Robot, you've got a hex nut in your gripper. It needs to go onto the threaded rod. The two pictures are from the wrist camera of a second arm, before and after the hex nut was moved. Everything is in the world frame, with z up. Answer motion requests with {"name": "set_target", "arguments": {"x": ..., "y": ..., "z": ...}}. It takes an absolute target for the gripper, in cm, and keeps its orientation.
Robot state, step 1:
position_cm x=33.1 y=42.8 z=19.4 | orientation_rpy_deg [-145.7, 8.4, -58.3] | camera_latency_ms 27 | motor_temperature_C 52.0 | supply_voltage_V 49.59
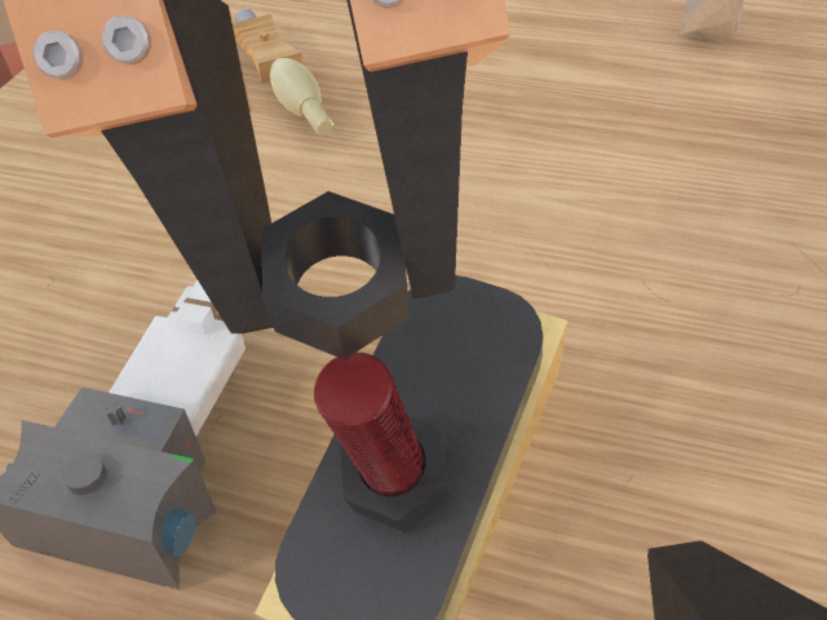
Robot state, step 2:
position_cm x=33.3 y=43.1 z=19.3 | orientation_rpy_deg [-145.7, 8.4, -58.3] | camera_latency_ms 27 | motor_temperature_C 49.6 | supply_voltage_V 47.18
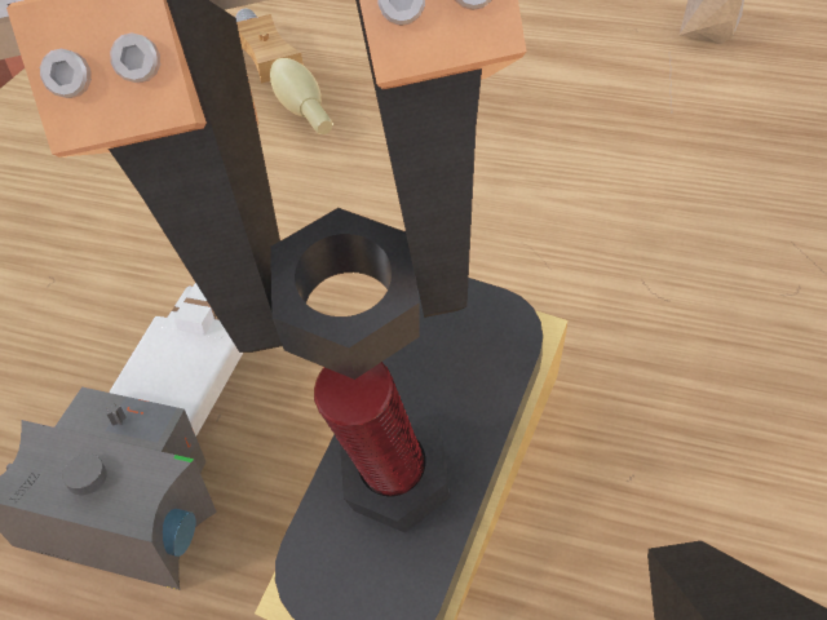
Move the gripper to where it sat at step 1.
{"name": "set_target", "arguments": {"x": 33.1, "y": 42.8, "z": 19.4}}

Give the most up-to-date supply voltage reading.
47.18 V
